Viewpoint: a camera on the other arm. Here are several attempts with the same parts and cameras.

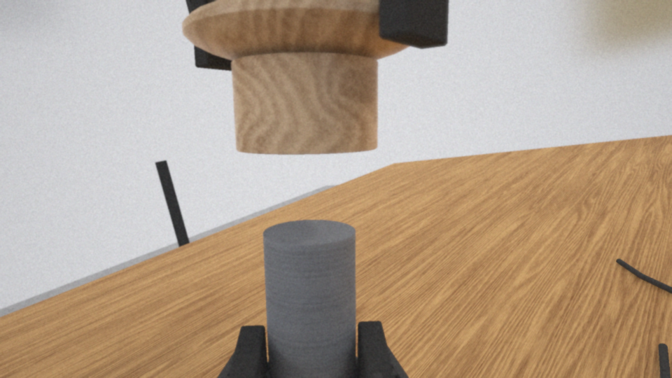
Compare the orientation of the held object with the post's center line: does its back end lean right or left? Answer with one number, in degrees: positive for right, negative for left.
0

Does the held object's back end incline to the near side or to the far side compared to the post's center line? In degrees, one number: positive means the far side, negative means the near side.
0

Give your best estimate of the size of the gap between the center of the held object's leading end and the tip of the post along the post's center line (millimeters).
22.2

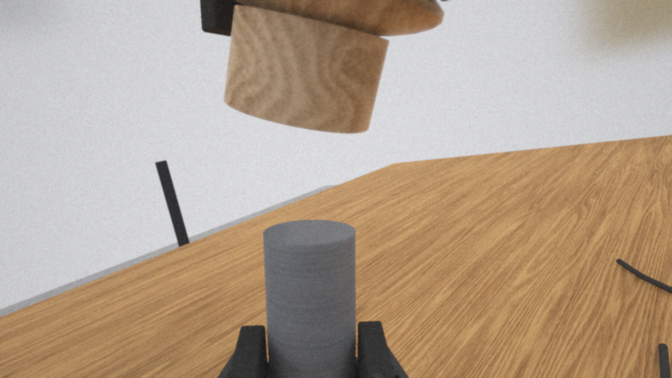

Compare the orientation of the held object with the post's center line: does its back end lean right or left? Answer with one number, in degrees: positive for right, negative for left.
12

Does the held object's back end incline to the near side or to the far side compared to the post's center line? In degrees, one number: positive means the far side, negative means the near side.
-10

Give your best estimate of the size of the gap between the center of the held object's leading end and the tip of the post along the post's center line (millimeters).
31.2

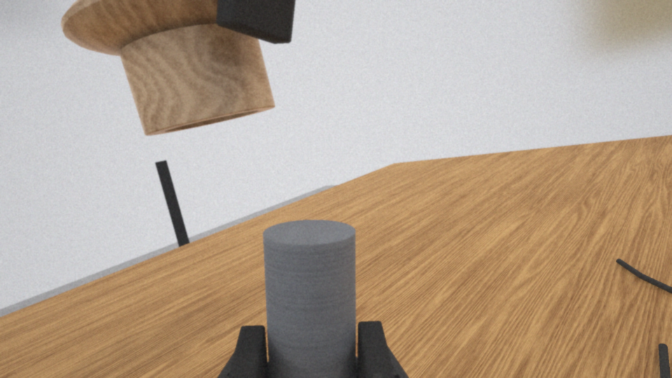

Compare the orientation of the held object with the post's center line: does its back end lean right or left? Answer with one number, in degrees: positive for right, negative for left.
-12

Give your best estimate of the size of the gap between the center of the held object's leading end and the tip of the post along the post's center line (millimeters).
29.6

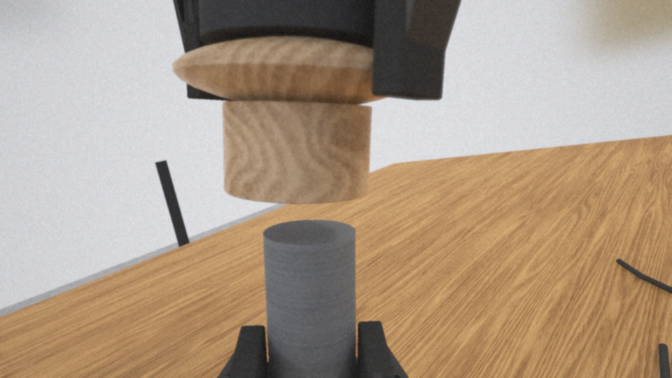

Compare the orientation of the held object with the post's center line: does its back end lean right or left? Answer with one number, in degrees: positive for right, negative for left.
2

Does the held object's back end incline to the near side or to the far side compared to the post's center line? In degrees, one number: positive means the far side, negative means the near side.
0

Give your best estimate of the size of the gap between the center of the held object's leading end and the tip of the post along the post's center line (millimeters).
12.1

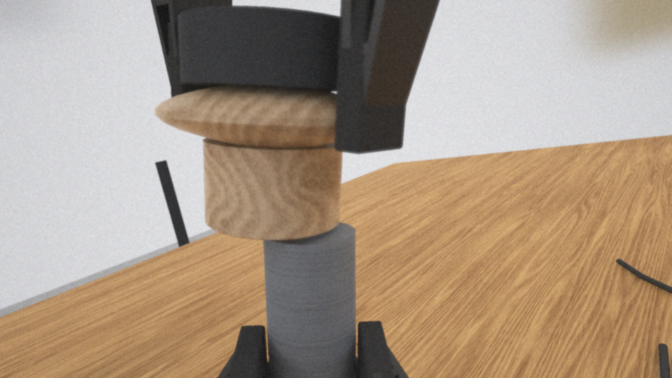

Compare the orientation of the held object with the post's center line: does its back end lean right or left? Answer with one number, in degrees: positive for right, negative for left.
3

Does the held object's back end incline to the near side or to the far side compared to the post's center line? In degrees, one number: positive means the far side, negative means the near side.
-3

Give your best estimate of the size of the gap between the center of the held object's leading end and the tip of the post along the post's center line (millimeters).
3.0

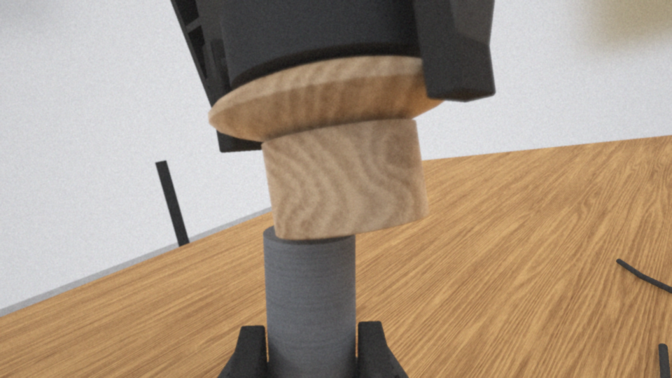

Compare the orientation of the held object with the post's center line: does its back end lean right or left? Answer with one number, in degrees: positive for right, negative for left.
-8

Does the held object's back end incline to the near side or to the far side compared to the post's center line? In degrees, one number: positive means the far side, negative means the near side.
8

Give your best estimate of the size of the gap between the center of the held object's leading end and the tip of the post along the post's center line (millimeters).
5.3

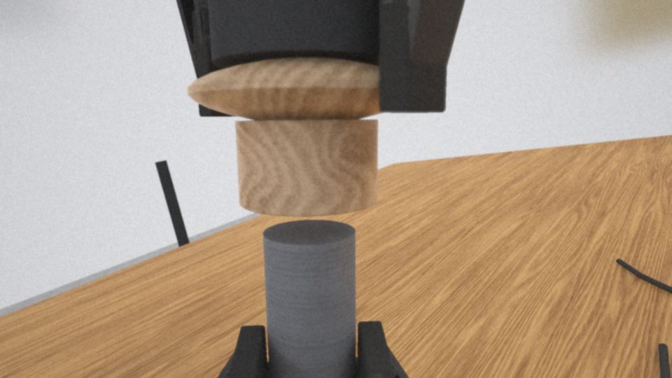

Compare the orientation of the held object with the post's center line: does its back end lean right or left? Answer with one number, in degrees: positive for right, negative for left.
0

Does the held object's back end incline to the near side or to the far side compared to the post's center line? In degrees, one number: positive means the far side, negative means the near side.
0

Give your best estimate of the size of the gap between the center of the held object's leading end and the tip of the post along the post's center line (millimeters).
8.3

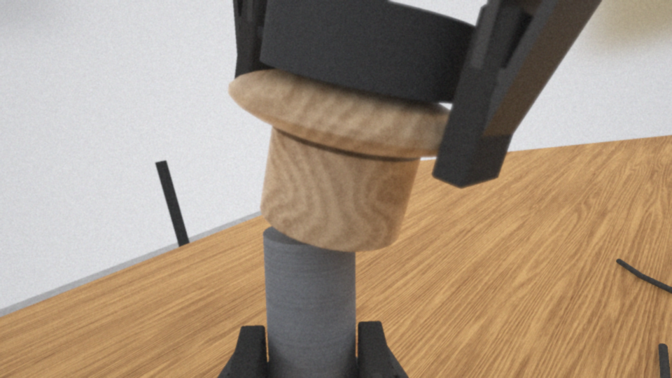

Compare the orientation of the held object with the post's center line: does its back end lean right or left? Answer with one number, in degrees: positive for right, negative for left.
12

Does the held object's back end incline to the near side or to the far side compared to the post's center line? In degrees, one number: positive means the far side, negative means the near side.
-11

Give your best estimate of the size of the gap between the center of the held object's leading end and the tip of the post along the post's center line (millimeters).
5.0
